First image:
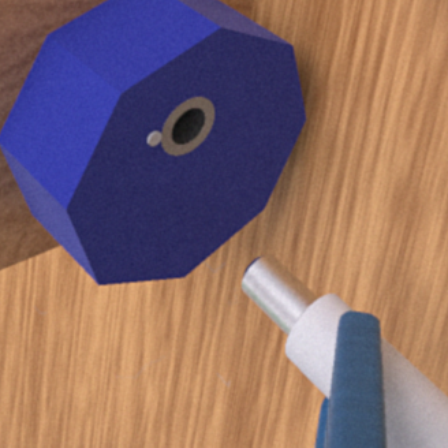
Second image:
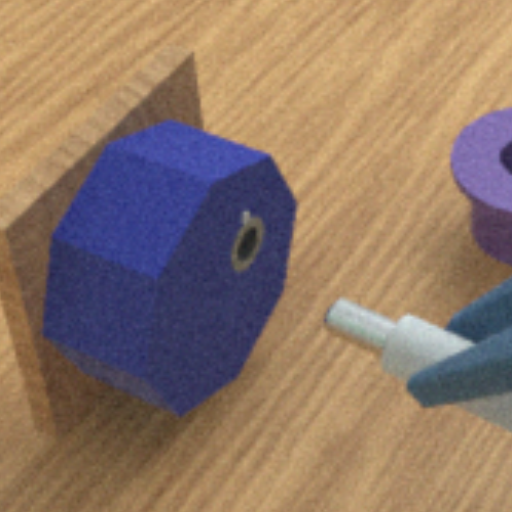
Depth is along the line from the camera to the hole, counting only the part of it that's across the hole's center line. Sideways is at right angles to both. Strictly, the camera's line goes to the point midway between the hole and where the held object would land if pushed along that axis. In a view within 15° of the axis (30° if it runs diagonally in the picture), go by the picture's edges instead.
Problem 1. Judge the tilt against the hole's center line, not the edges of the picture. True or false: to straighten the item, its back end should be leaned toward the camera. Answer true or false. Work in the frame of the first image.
true
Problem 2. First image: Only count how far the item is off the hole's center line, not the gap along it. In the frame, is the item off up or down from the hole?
down
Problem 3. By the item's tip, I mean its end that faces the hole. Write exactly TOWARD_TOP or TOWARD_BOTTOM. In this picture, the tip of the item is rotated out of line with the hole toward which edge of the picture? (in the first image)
TOWARD_TOP
